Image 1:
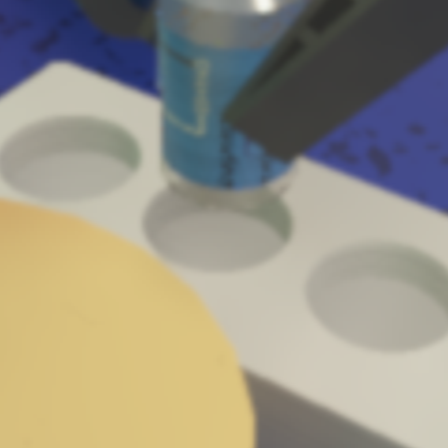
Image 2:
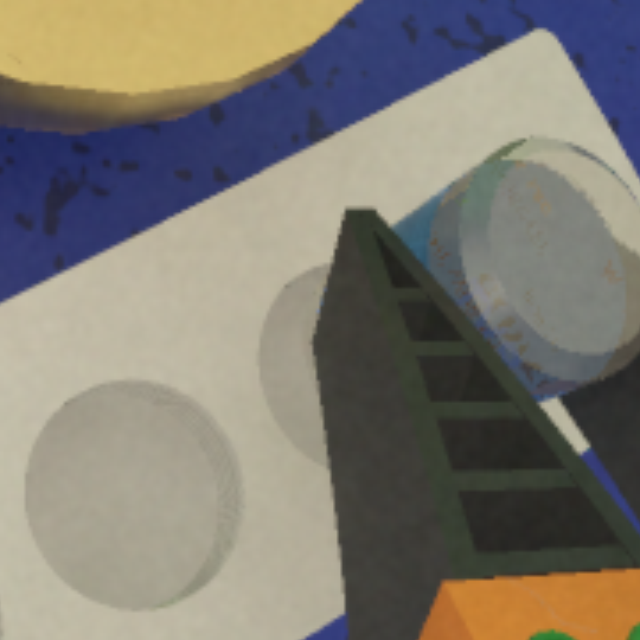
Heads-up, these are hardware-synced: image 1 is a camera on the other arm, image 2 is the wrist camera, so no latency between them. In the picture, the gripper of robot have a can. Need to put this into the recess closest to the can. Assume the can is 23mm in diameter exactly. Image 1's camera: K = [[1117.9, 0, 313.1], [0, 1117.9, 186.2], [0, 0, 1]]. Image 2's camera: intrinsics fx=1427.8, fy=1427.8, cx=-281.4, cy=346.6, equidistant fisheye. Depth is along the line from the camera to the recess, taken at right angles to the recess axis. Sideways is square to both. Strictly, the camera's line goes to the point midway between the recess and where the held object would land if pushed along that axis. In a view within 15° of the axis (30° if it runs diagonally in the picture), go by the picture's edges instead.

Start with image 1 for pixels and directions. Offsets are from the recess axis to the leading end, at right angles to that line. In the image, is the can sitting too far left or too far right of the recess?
Right
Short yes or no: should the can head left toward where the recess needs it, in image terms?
Yes
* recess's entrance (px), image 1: [218, 221]
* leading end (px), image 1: [228, 175]
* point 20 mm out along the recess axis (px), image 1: [220, 130]
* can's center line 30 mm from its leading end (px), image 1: [233, 22]
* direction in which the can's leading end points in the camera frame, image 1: [-0.07, 0.78, 0.62]
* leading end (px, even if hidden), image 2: [386, 352]
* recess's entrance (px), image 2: [357, 367]
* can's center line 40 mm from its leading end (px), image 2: [573, 251]
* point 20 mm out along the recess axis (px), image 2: [433, 327]
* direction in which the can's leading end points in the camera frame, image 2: [-0.01, 0.23, 0.97]
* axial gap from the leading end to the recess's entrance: 11 mm
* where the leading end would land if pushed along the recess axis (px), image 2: [345, 373]
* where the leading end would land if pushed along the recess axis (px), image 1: [226, 225]
